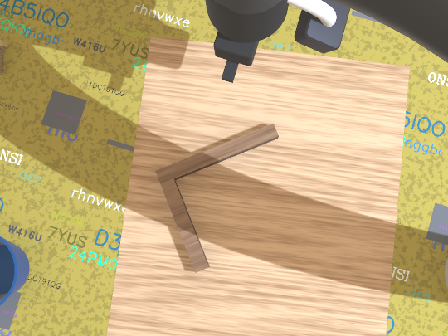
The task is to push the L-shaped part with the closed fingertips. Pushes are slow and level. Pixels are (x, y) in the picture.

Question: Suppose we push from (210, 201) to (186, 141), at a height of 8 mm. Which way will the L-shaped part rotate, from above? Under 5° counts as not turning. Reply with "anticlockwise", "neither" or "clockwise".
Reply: neither
